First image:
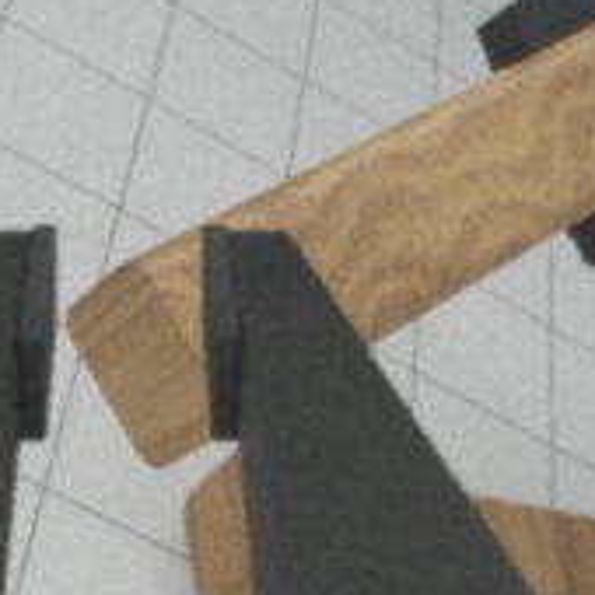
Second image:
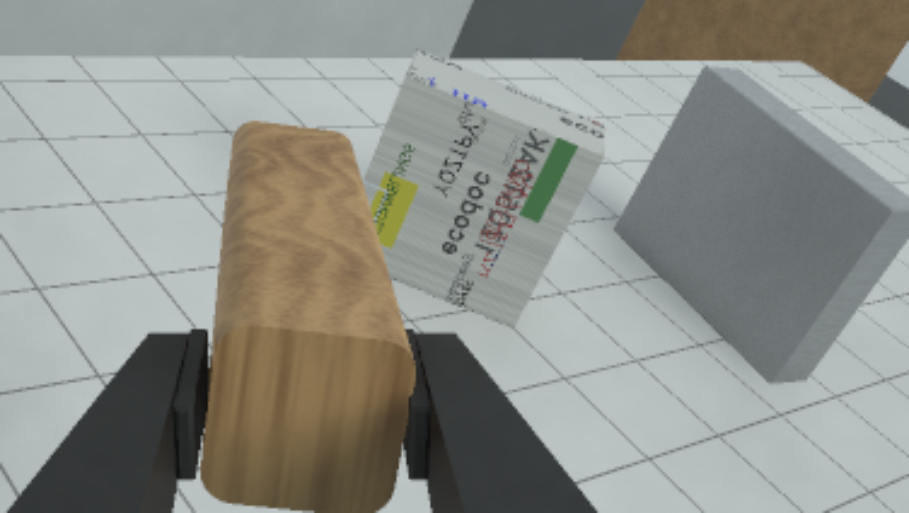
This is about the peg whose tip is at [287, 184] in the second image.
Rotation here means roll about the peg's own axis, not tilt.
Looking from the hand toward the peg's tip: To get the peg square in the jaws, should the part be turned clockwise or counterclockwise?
Counterclockwise
